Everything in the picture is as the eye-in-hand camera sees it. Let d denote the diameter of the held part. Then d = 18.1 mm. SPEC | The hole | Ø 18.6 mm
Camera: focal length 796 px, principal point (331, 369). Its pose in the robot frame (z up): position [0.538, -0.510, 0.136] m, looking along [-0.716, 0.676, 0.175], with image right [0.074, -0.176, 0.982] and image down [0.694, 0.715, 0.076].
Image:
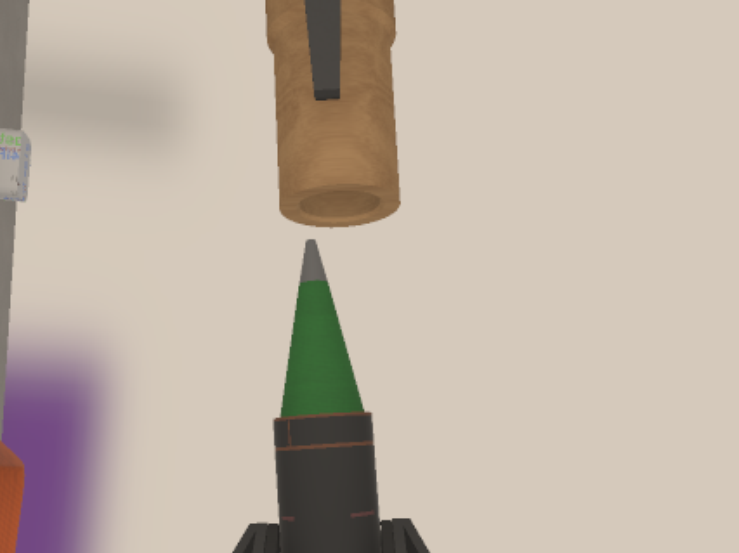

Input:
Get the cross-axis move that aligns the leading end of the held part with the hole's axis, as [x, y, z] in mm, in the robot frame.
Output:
[-18.2, 22.7, 12.2]
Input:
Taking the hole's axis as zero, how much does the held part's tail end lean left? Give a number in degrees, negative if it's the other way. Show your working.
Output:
Leading end at (310, 240)
50 mm back along its center line: (328, 511)
If it were straight, that would be at (322, 512)
The difference has a component of 5.6 px right
At about 5.6 px/mm, that's 5.6 / 5.6 = 1.0 mm
Its tail end leans asin(1.0 / 50) = 1° that way, so its leading end points left
Answer: -1
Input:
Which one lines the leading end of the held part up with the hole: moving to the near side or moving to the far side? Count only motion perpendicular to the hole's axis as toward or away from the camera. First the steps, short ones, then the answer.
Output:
Leading end at (310, 240), hole at (339, 207)
Gap along the axis ≈ 17.7 mm
Pushed straight in, it lands at (306, 150)
Its miss has a component of 57.6 px to the near side
Scale that way ≈ 1.86 px/mm
Offset = 57.6 / 1.86 = 31.0 mm
Answer: far side
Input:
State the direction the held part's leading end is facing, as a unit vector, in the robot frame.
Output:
[-0.77, -0.63, -0.12]
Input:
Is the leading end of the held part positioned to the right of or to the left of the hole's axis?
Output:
left
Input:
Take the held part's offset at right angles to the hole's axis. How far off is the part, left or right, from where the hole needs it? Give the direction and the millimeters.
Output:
6.3 mm left
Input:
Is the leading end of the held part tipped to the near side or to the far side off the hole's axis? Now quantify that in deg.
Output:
near side, 3 degrees
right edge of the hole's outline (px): (380, 205)
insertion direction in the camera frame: [-0.05, -0.99, 0.16]
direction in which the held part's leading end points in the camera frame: [-0.07, -0.99, 0.10]
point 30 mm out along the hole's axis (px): (346, 335)
